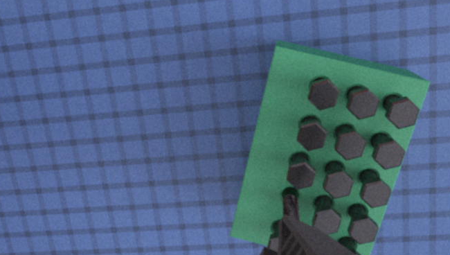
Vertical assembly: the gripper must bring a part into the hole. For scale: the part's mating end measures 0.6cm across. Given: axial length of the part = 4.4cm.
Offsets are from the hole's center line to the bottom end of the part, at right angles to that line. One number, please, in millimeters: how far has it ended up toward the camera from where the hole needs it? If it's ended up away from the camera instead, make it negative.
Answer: -0.9 mm
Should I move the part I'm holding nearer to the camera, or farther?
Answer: I should move it nearer.
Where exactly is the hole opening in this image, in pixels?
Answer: (290, 195)
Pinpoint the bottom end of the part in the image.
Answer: (290, 201)
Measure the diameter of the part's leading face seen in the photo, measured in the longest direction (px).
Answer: 15 px
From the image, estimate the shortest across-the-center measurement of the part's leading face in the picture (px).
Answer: 14 px
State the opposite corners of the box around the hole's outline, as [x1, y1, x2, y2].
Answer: [281, 187, 299, 203]
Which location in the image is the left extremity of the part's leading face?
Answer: (282, 201)
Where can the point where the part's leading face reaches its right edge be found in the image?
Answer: (298, 201)
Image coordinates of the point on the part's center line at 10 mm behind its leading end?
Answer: (291, 211)
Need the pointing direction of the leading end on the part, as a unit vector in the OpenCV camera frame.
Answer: [0.10, -0.24, 0.97]
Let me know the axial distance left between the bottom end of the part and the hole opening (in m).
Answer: 0.0033 m
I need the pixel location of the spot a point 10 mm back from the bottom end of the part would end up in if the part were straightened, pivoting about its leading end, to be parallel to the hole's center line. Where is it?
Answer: (290, 212)
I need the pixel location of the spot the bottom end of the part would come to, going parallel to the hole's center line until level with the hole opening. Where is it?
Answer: (290, 197)
